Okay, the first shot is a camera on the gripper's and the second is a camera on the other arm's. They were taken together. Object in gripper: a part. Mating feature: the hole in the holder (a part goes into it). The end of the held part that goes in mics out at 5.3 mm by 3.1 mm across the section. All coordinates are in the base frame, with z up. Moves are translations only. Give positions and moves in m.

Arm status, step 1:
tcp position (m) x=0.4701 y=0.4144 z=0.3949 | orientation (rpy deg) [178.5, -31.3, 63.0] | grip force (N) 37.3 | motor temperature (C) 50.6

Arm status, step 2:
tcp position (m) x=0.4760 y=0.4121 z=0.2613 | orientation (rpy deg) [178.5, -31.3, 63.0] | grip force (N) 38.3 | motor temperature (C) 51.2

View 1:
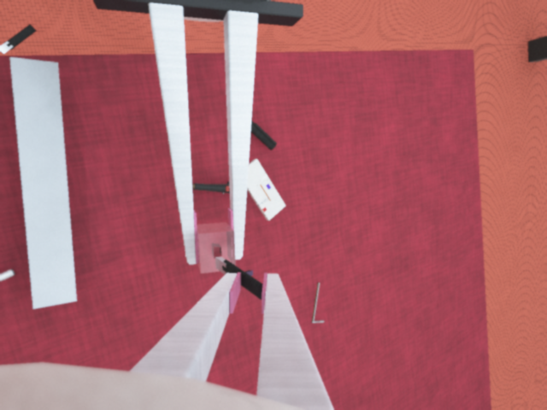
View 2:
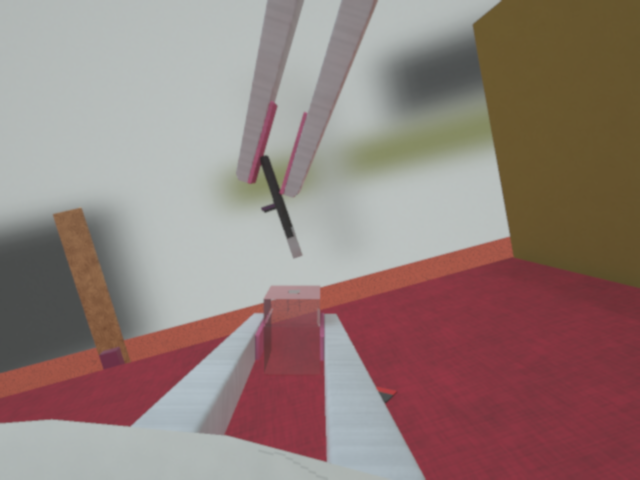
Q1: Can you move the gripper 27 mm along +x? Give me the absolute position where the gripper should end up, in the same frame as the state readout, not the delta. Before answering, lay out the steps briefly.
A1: Now at x=0.4760 y=0.4121 z=0.2613
Move by x=0.0270 y=0.0000 z=0.0000
x: 0.4760 + 0.0270 = 0.5030
y: 0.4121 + 0.0000 = 0.4121
z: 0.2613 + 0.0000 = 0.2613
=> x=0.5030 y=0.4121 z=0.2613
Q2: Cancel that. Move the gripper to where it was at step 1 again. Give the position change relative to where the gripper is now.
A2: x=-0.0059 y=0.0023 z=0.1336
